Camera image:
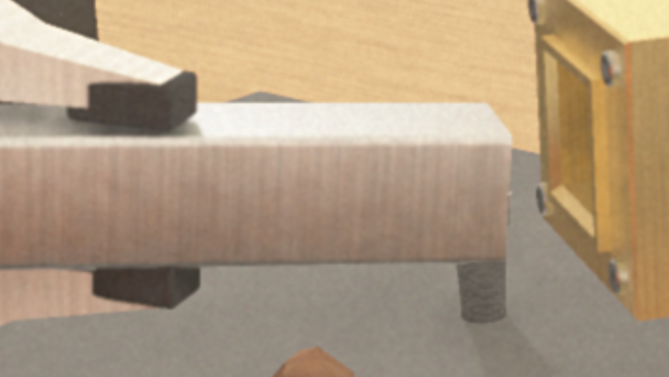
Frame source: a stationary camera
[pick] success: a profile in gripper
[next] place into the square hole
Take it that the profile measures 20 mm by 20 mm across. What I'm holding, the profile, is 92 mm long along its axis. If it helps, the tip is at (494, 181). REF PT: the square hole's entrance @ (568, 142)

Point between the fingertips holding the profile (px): (185, 191)
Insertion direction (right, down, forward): [0.97, -0.12, 0.22]
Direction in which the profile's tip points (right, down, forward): [0.98, -0.01, 0.20]
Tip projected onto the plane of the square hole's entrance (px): (588, 169)
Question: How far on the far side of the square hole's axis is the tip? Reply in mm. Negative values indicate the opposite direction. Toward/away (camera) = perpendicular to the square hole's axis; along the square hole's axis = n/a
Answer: -9.7
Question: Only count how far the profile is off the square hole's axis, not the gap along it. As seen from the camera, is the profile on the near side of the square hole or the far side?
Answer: near
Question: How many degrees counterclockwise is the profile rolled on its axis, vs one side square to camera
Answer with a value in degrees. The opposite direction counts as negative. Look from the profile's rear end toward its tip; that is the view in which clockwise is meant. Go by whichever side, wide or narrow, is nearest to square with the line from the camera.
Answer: -17.2
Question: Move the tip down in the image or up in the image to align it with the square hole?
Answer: Up
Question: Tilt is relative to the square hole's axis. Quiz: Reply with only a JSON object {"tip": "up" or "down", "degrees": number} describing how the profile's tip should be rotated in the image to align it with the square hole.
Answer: {"tip": "up", "degrees": 6.7}
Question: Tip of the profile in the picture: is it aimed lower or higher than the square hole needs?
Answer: lower
